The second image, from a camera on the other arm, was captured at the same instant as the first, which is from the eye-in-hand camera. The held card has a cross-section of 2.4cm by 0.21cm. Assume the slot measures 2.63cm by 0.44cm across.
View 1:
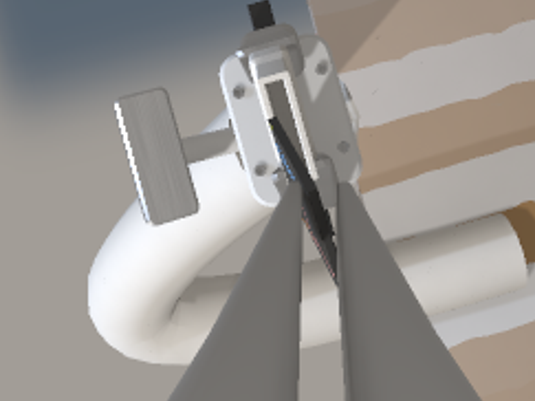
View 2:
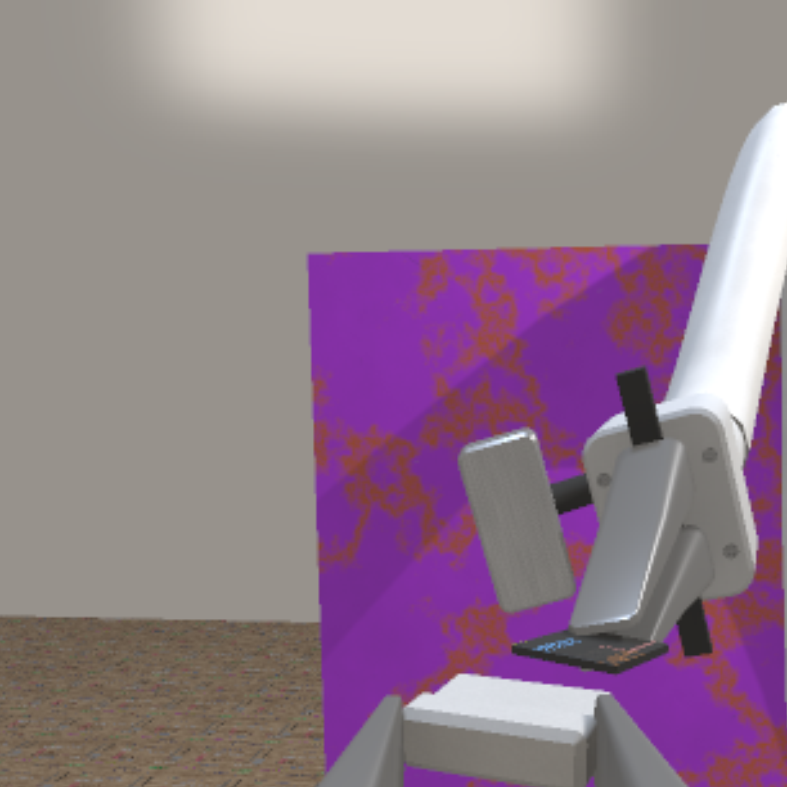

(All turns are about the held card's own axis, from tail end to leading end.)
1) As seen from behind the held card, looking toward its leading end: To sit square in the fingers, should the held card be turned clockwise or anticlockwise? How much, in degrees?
15° clockwise
